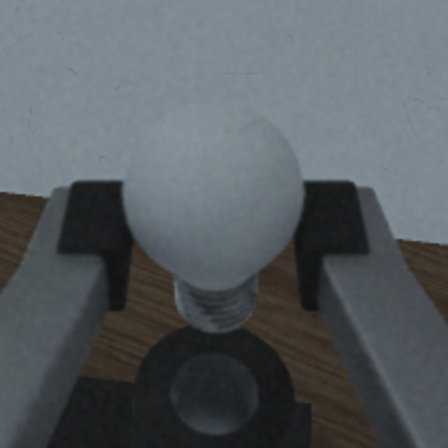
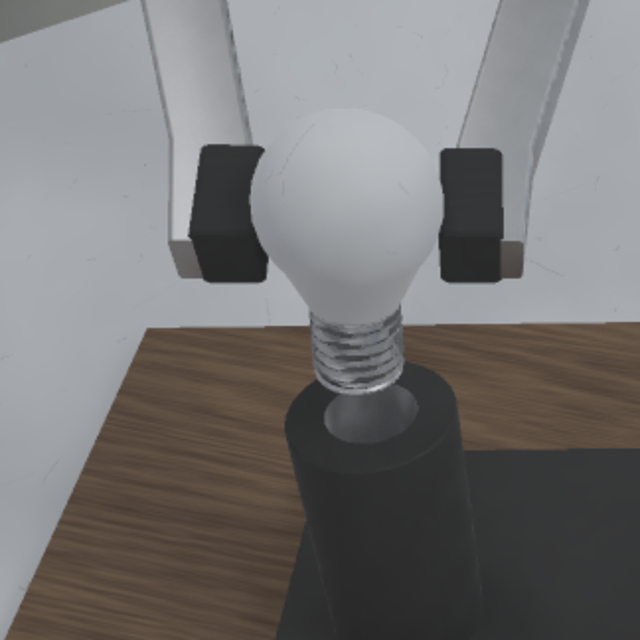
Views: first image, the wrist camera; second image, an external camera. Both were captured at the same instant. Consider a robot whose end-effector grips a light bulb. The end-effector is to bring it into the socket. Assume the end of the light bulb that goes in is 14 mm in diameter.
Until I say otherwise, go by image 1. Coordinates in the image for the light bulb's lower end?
(216, 299)

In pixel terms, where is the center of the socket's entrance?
(214, 392)

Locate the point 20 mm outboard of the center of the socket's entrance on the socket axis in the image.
(224, 336)

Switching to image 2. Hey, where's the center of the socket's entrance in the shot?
(371, 412)

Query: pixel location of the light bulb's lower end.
(359, 368)

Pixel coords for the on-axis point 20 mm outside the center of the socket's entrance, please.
(353, 319)

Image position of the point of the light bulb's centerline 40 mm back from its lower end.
(344, 143)

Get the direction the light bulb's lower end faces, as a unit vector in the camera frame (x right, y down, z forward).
[-0.10, 0.78, 0.62]

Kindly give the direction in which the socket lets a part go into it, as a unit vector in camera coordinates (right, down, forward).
[0.00, 0.77, 0.64]

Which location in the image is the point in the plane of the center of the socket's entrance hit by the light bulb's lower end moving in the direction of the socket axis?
(374, 447)

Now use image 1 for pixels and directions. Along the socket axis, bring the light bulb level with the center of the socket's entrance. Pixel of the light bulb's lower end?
(208, 347)

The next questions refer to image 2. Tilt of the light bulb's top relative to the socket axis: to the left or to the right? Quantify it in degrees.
right, 5.4 degrees

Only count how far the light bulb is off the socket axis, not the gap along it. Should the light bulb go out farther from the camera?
Yes
